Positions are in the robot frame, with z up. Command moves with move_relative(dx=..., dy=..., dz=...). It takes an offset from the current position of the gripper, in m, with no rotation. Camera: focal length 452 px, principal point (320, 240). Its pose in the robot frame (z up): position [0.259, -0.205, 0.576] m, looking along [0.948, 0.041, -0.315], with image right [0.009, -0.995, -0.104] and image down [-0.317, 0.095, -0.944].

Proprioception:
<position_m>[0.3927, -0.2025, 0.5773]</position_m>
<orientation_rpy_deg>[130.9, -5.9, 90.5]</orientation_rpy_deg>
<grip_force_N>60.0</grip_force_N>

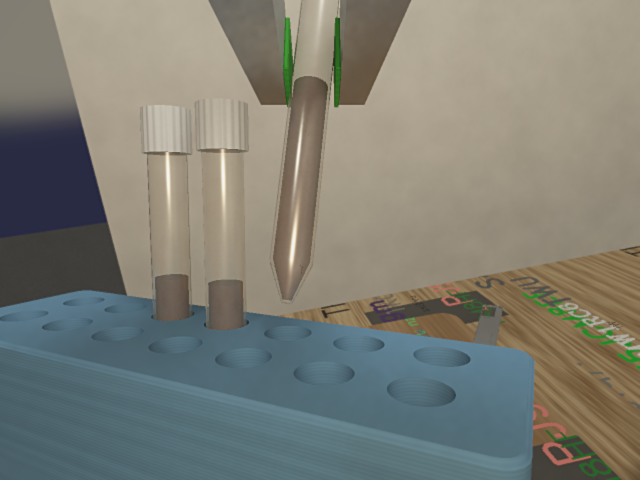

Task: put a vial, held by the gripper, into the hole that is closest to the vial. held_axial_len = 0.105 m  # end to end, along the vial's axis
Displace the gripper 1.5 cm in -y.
move_relative(dx=0.0000, dy=-0.0150, dz=0.0000)
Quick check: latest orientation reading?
[130.9, -5.9, 90.5]
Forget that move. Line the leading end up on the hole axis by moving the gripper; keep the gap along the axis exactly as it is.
move_relative(dx=0.0049, dy=0.0003, dz=-0.0011)
